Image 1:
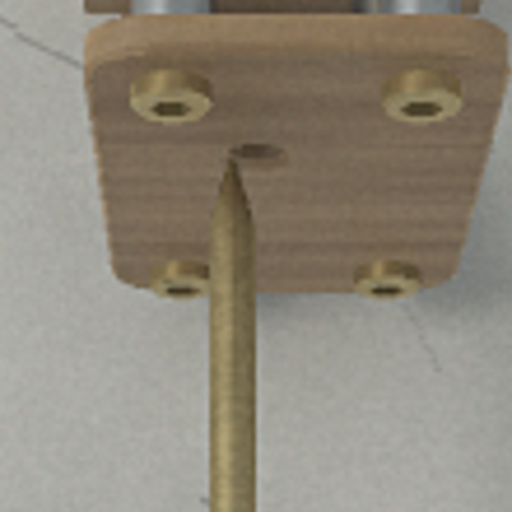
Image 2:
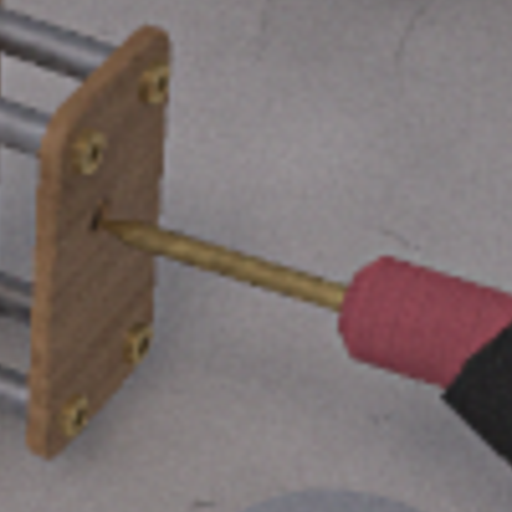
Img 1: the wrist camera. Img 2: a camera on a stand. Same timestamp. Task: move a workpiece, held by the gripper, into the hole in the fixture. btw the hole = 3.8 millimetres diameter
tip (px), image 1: (231, 160)
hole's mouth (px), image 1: (256, 157)
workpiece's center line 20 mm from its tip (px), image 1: (232, 447)
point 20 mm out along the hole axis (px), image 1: (257, 447)
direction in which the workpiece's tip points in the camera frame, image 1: [0.00, -0.98, 0.21]
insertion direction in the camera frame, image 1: [0.00, -0.99, 0.17]
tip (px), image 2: (97, 221)
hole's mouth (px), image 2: (100, 218)
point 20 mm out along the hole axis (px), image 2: (261, 275)
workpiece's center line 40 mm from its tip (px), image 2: (427, 325)
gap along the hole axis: 0 mm
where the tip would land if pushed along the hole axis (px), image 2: (93, 220)
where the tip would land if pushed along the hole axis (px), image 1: (231, 154)
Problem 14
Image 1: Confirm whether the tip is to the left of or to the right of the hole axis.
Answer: left
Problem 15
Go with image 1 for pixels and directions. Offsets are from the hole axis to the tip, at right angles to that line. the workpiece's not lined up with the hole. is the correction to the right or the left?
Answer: to the right
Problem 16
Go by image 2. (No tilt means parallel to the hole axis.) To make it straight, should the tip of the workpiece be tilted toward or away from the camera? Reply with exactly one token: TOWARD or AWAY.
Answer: TOWARD
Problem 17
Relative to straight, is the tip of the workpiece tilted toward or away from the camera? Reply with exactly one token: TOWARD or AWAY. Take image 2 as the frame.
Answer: AWAY
